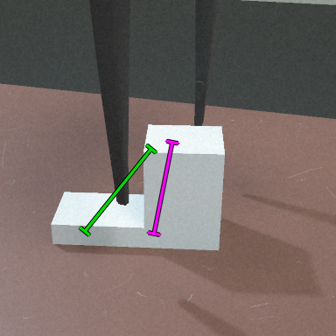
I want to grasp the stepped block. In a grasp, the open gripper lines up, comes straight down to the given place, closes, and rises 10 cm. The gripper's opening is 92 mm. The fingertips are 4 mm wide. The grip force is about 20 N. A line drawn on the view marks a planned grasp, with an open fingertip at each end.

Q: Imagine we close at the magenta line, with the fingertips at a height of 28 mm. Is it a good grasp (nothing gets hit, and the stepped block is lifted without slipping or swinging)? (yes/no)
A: yes
